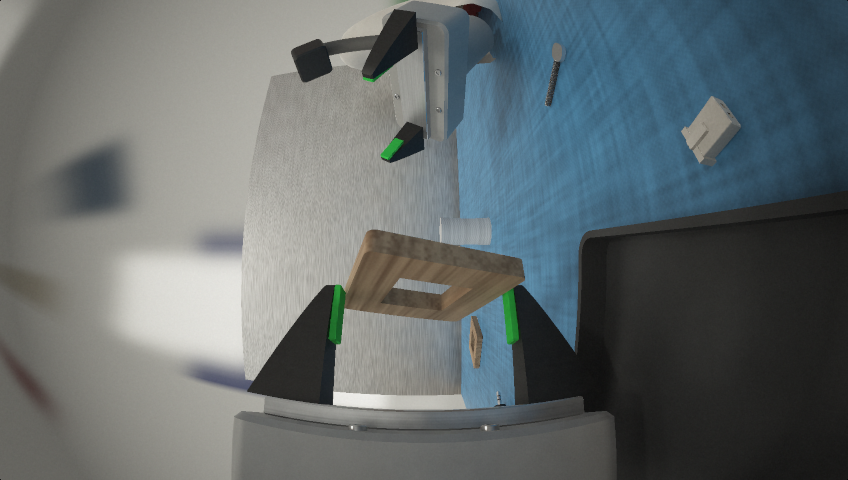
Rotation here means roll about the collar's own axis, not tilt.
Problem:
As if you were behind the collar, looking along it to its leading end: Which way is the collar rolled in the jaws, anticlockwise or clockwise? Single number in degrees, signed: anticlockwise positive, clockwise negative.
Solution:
-21
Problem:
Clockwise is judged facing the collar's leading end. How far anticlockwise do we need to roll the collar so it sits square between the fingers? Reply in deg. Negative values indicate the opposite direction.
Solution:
-21
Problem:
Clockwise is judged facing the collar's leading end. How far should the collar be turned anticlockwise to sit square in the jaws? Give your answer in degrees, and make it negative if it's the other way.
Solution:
-21
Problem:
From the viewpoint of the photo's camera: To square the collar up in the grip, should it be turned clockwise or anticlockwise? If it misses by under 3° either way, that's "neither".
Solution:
anticlockwise
